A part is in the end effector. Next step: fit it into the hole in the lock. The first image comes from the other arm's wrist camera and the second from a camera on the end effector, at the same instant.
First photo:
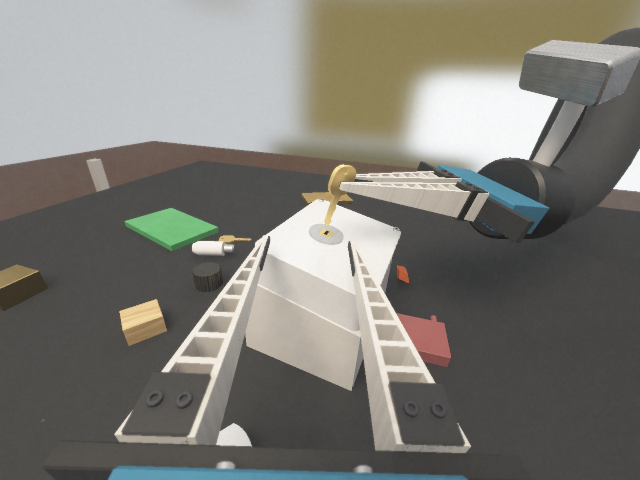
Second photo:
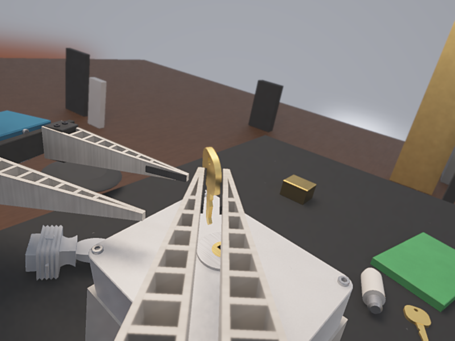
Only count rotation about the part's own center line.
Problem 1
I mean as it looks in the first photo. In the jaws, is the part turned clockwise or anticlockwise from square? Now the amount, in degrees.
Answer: 19° anticlockwise
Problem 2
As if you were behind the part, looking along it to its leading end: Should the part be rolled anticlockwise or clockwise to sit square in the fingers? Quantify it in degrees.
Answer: 19° clockwise
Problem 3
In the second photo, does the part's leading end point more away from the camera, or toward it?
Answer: Away
